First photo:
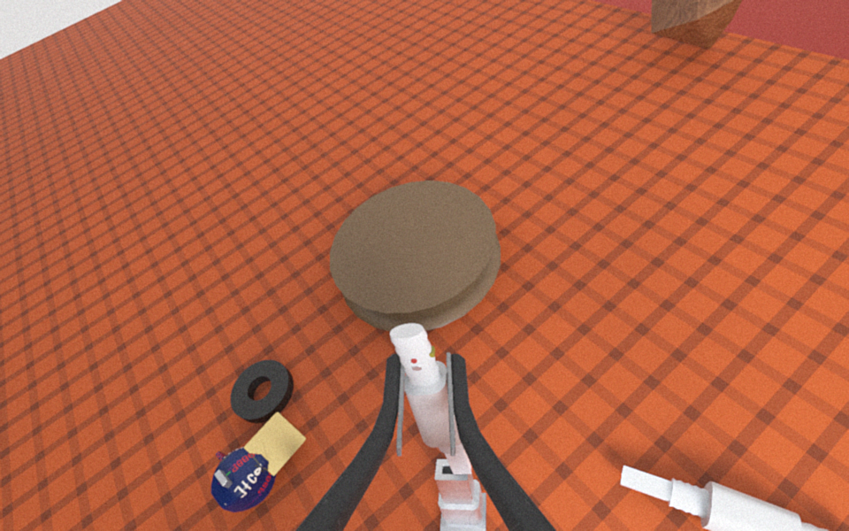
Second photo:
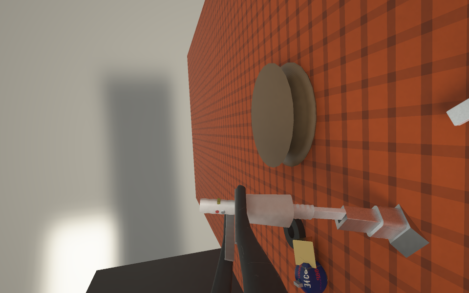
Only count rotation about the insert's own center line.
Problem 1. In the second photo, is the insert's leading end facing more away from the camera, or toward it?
Away
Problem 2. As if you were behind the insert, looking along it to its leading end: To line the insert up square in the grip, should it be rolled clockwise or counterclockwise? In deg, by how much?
Counterclockwise, 6 degrees
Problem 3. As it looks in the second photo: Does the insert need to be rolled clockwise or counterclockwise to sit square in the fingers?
Counterclockwise
